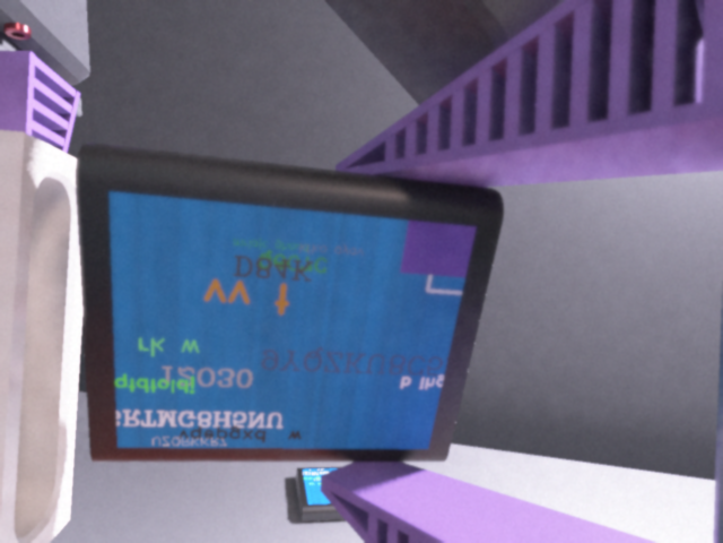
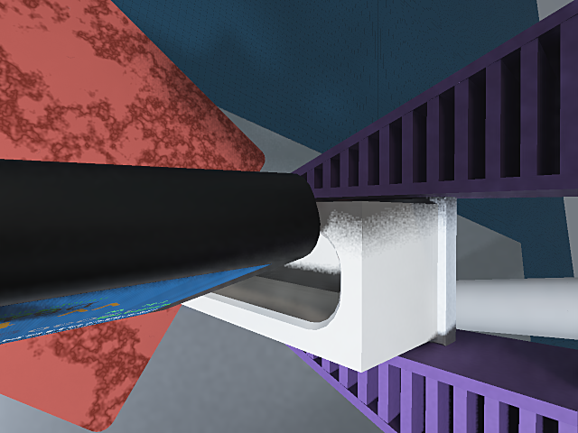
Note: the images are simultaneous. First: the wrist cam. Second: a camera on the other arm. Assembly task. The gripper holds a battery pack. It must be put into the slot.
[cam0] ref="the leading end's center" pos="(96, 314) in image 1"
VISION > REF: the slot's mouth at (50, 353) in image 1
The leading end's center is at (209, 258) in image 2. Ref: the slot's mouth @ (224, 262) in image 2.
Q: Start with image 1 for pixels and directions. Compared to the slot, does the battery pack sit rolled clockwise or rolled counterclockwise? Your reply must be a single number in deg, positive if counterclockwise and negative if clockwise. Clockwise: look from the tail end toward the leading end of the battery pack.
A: 19
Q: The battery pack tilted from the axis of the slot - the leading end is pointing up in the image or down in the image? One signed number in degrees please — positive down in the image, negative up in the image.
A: -1
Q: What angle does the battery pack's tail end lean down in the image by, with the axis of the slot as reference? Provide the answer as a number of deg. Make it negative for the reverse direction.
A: 1
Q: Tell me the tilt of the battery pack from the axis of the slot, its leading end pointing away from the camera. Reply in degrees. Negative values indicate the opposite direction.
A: -2
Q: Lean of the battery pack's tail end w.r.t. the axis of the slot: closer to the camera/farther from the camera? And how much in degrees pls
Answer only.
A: 2° farther
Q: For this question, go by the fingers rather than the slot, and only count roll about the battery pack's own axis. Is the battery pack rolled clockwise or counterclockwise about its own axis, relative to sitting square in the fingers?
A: counterclockwise
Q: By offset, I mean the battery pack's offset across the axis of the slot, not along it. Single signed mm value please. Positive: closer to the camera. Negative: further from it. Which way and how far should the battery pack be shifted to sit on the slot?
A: -3.4
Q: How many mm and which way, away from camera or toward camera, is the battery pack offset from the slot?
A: 3.4 mm toward the camera.
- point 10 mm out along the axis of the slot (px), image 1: (106, 354)
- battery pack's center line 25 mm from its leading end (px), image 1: (234, 321)
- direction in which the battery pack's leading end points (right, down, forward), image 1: [-0.98, -0.07, -0.18]
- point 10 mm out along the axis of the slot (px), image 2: (183, 266)
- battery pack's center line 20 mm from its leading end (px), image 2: (100, 272)
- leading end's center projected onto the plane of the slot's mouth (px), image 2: (244, 255)
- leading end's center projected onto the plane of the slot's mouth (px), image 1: (46, 312)
